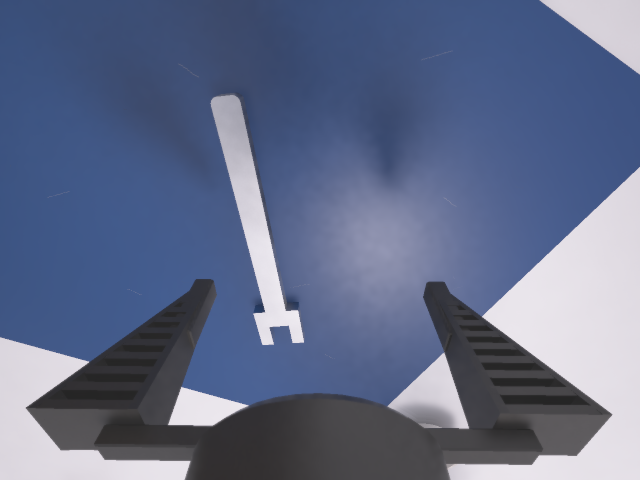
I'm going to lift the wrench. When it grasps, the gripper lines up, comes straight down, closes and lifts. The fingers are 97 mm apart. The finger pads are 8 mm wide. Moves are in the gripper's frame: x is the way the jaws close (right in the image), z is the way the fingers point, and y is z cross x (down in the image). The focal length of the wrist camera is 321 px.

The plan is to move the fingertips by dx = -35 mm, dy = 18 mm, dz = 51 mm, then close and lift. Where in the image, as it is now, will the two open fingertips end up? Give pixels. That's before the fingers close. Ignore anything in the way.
(187, 255) and (341, 257)

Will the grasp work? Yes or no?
Yes

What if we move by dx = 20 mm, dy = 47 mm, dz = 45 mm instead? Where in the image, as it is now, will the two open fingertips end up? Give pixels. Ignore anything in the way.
(276, 298) and (423, 299)

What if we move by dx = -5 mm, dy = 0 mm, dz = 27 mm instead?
(220, 254) and (401, 256)

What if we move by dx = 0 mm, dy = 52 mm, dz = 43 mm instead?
(246, 305) and (392, 306)
